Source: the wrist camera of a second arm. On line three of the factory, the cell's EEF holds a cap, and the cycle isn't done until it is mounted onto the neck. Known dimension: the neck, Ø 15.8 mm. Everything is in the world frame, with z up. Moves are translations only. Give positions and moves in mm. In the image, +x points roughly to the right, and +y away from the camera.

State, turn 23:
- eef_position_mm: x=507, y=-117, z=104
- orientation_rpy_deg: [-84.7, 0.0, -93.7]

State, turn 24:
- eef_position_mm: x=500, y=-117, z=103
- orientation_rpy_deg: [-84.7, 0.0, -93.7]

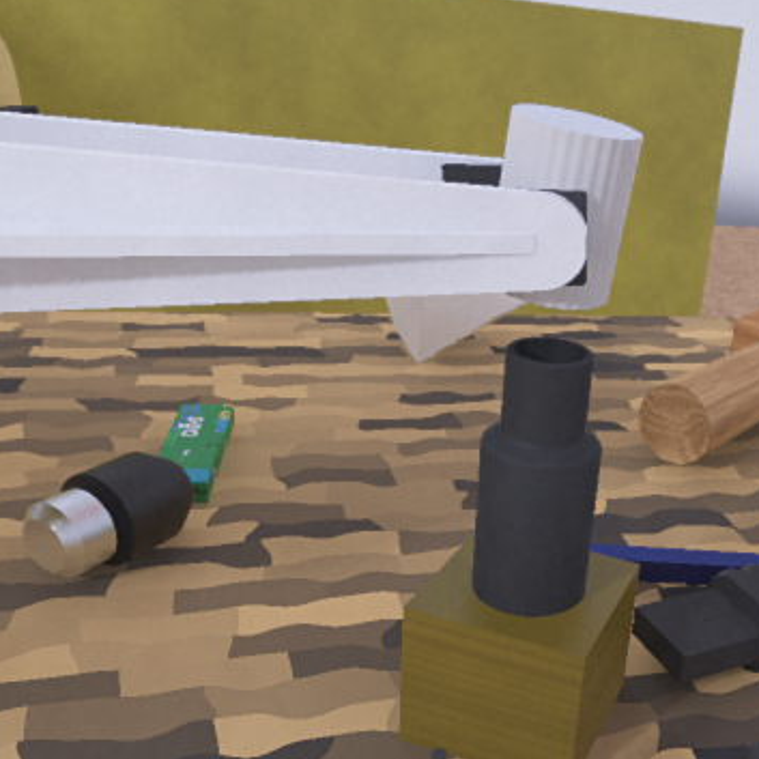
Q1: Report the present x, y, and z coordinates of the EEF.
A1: x=500, y=-117, z=103
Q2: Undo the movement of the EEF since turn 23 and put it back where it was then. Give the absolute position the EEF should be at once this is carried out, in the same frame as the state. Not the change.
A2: x=507, y=-117, z=104
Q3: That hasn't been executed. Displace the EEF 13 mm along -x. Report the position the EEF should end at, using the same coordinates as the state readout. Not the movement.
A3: x=487, y=-117, z=103
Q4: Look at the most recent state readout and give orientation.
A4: [-84.7, 0.0, -93.7]
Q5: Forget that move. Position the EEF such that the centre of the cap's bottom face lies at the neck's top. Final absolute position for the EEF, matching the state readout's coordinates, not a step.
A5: x=502, y=-118, z=92
